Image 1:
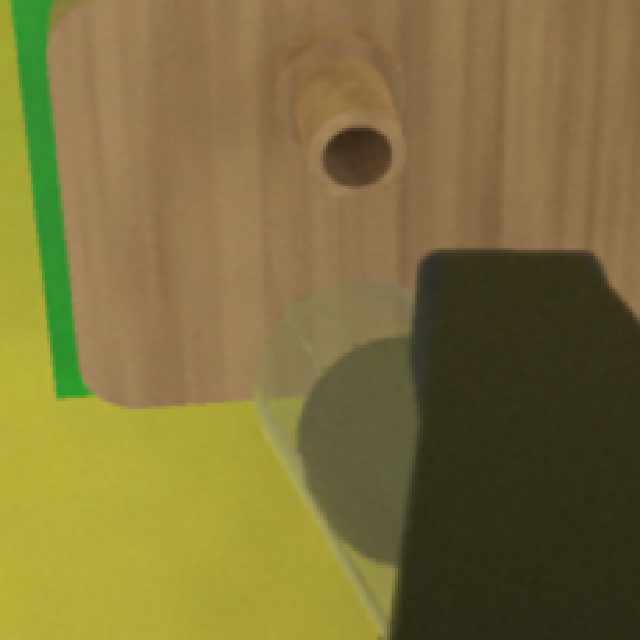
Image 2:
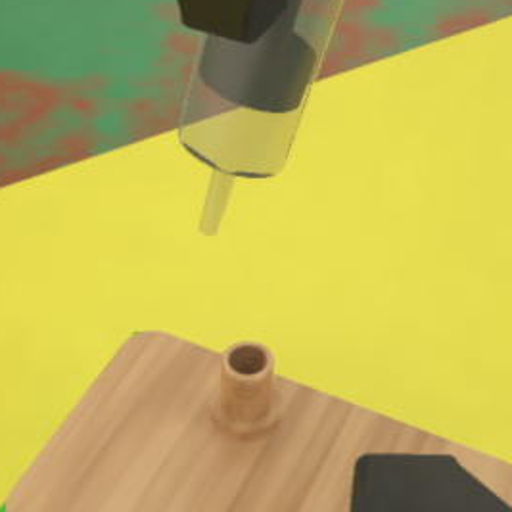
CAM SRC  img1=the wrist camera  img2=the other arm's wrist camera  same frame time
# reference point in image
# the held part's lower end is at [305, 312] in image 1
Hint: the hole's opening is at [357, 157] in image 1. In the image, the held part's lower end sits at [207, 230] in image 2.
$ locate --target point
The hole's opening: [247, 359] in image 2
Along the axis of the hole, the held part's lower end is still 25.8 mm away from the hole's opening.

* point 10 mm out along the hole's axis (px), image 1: [372, 210]
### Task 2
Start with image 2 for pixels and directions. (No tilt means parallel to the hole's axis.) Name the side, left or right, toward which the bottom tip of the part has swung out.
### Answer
left
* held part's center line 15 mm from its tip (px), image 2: [233, 141]
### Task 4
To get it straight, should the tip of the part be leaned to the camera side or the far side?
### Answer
Lean it 8° to the far side.
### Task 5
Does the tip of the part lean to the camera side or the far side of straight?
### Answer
It leans to the camera side, by 8°.
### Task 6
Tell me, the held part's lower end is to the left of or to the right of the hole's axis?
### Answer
left
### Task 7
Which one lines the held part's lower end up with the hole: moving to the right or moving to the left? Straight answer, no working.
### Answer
right
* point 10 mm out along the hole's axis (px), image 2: [249, 320]
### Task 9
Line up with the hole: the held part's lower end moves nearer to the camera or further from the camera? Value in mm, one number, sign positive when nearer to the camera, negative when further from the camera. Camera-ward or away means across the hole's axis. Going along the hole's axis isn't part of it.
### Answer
3.8
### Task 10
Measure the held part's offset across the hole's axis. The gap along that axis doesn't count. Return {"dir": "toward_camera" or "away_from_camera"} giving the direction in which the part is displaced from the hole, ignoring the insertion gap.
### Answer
{"dir": "away_from_camera"}
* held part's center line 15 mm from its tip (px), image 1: [358, 384]
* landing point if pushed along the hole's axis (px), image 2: [208, 343]
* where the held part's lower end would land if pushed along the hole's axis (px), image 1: [276, 159]
